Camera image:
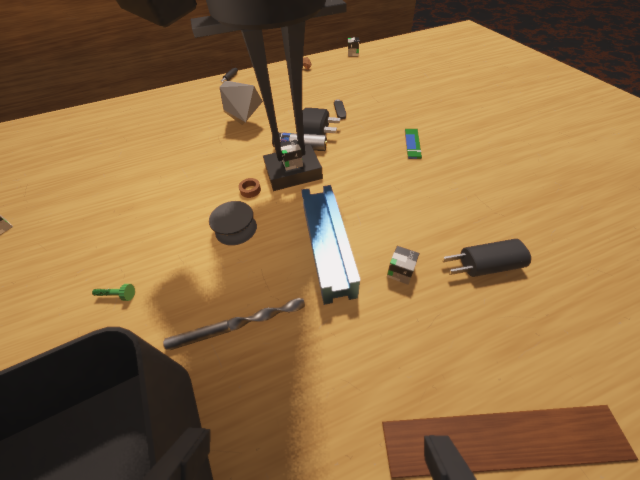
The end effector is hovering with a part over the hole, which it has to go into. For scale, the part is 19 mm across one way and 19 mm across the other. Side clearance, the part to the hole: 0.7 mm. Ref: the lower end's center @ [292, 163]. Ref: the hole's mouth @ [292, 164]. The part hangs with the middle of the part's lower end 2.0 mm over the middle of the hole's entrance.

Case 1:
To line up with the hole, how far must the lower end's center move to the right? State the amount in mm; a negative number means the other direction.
0

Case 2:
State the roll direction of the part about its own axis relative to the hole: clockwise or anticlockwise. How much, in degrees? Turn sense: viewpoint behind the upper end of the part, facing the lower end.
0°
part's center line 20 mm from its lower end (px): [290, 147]
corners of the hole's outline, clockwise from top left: [281, 161], [299, 157], [304, 168], [285, 172]
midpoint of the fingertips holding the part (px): [291, 156]
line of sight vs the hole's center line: 52°
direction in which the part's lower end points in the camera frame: [0.05, 0.62, 0.79]
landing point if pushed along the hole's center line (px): [292, 164]
